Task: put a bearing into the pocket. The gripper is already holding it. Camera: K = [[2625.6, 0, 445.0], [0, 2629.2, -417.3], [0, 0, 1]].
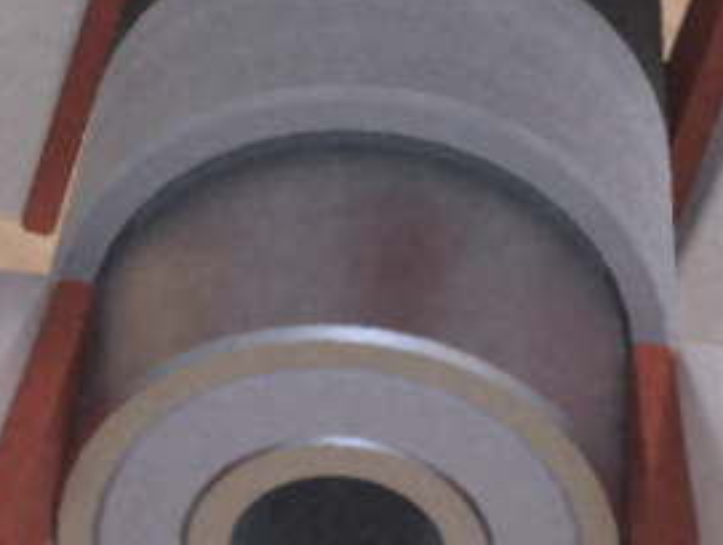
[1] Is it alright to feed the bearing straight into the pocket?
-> Yes. It's lined up and straight, so guide it straight in.
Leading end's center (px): [359, 358]
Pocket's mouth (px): [358, 352]
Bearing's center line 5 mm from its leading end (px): [348, 459]
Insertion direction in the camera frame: [0.05, -0.43, 0.90]
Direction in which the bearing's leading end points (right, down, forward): [0.05, -0.43, 0.90]
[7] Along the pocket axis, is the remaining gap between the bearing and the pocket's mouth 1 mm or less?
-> Yes
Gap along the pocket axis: 0 mm
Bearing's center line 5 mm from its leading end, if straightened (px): [348, 459]
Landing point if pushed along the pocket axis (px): [359, 355]
